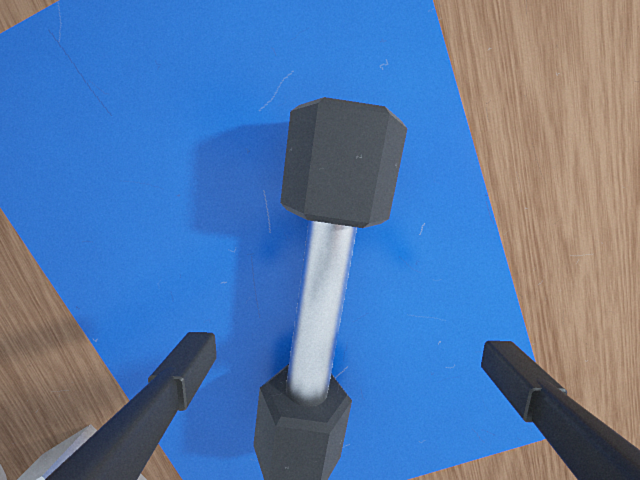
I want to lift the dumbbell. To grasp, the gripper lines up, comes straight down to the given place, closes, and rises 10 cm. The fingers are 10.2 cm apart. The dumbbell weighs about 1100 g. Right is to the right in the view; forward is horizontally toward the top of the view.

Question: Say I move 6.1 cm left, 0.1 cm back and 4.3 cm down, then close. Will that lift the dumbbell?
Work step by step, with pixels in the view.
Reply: Open fingertips: [136, 297] and [324, 302]
Their height above the table: 2.0 cm
Way in: a finger hits the dumbbell at [325, 307].
Answer: No
